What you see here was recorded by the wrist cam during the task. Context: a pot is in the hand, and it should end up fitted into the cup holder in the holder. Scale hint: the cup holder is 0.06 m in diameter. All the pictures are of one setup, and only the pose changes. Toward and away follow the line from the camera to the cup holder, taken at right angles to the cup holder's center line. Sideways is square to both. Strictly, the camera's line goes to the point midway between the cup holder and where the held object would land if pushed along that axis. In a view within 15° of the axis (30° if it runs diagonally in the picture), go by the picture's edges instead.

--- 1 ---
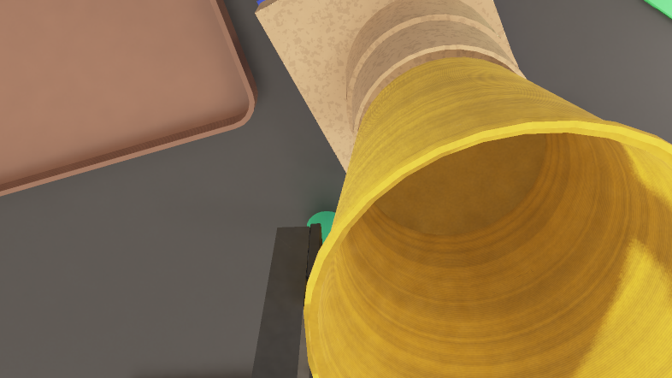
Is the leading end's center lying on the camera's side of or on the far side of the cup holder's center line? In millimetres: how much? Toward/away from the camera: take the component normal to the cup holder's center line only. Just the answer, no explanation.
10.1 mm to the camera's side
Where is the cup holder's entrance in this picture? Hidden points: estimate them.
[446, 138]

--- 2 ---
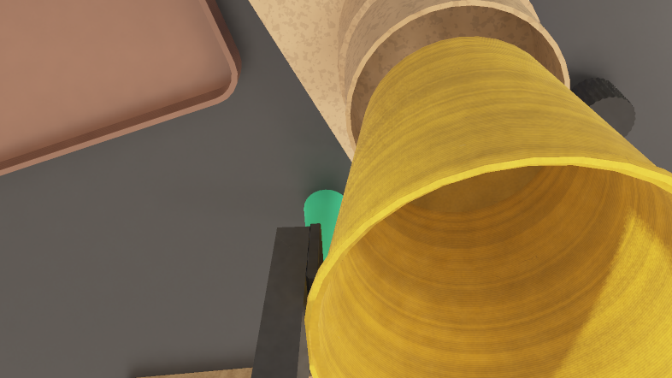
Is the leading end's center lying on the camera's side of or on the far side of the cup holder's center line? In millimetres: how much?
2.9 mm to the far side
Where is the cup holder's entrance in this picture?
[456, 114]

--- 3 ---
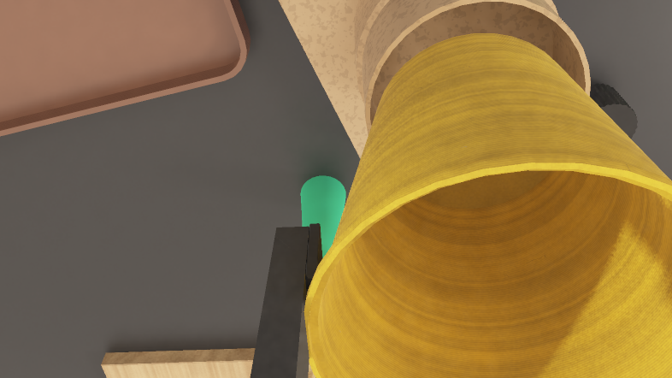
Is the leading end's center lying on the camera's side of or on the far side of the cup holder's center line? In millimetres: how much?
1.6 mm to the far side
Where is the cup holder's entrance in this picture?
[476, 109]
